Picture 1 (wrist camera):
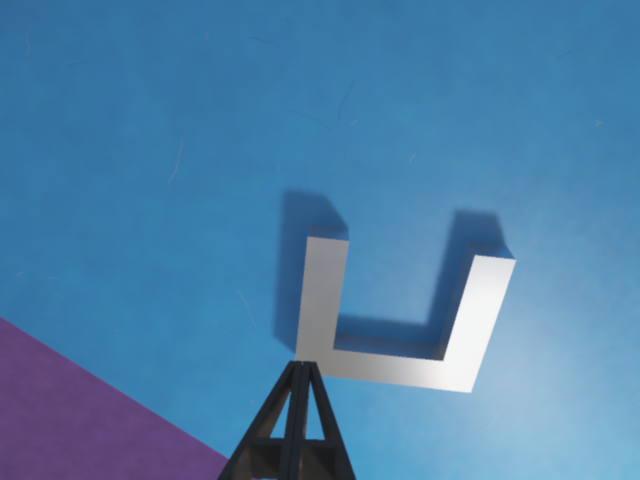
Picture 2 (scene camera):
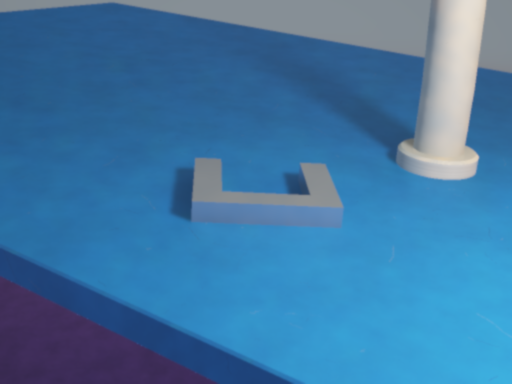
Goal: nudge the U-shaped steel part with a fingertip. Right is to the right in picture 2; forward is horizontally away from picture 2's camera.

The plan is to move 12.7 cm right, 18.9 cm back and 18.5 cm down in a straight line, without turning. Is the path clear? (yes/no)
yes
